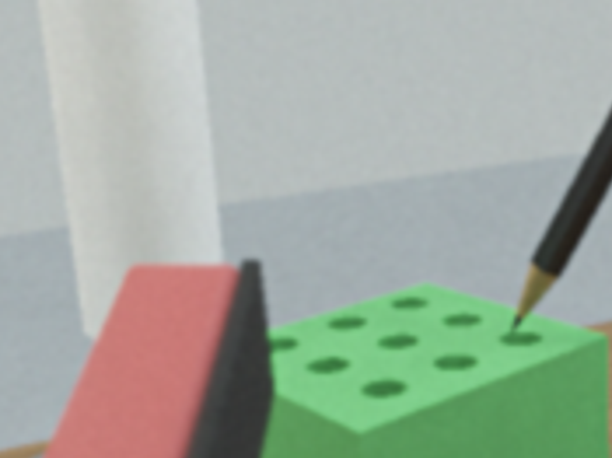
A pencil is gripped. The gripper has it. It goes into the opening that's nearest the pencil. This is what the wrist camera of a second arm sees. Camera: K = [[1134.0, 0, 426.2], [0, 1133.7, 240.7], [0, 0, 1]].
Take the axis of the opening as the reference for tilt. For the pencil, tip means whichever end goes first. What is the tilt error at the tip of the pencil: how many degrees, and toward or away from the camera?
11° away from the camera

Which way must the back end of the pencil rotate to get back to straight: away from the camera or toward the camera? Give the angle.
Away from the camera, 11°

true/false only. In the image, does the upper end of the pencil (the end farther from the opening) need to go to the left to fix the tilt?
true

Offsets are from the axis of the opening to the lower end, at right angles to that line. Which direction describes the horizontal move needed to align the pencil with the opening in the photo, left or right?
Right
